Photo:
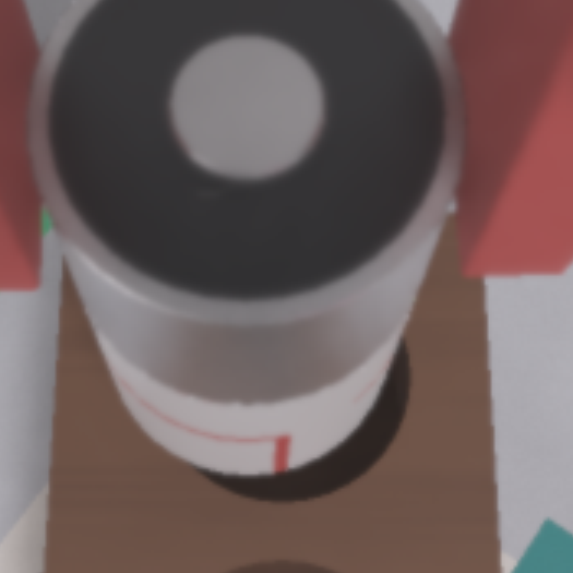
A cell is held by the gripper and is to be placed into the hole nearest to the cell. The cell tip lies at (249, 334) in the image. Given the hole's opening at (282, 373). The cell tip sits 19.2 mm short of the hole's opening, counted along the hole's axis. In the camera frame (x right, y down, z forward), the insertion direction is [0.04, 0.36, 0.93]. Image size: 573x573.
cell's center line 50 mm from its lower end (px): (247, 167)
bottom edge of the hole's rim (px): (283, 502)
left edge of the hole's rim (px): (154, 374)
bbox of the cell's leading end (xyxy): [108, 204, 388, 473]
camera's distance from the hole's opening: 17.6 cm
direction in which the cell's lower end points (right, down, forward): [0.00, 0.35, 0.94]
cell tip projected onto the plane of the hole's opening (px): (254, 374)
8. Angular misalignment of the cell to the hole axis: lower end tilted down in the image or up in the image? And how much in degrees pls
0°
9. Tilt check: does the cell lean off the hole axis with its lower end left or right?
left
